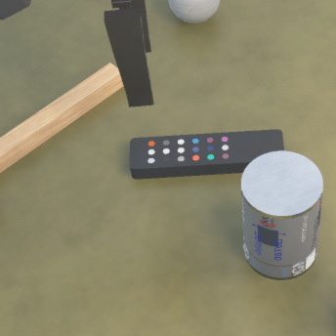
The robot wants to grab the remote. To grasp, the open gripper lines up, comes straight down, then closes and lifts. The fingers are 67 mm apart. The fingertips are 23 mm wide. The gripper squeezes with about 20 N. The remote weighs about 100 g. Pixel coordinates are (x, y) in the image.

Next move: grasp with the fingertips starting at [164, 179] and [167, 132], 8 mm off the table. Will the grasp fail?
No.
